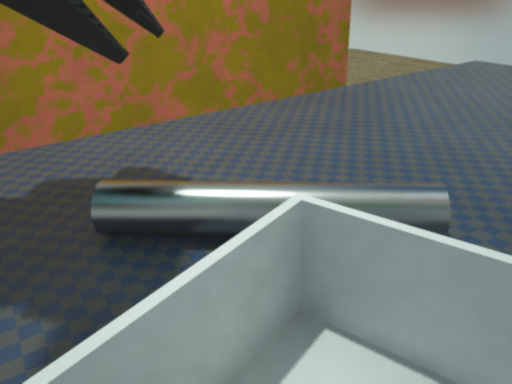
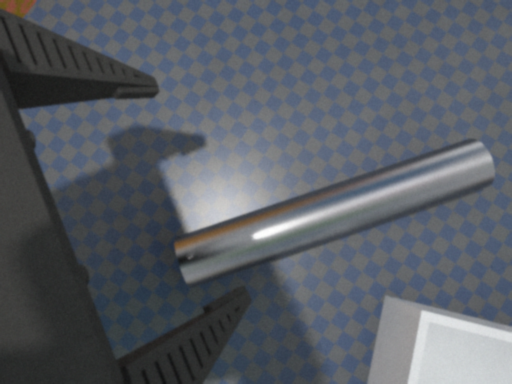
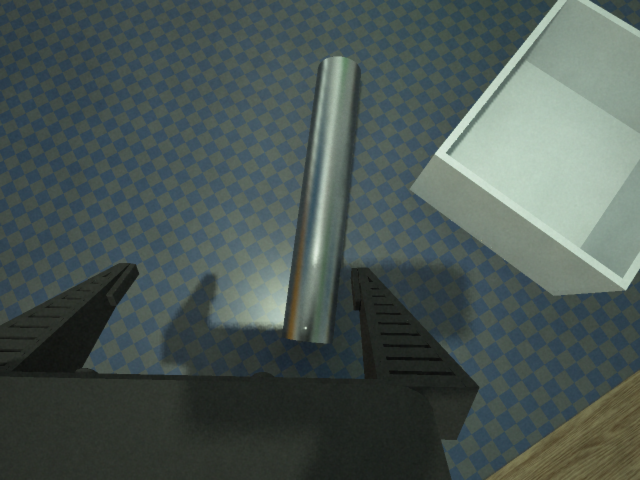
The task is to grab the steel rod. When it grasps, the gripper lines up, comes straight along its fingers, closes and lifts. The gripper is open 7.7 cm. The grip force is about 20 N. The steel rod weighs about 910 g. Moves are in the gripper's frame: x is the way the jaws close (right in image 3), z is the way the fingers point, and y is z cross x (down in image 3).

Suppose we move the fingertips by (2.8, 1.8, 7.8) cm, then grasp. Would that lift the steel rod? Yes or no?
No

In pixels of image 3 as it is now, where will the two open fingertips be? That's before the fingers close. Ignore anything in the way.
(256, 211) and (390, 214)
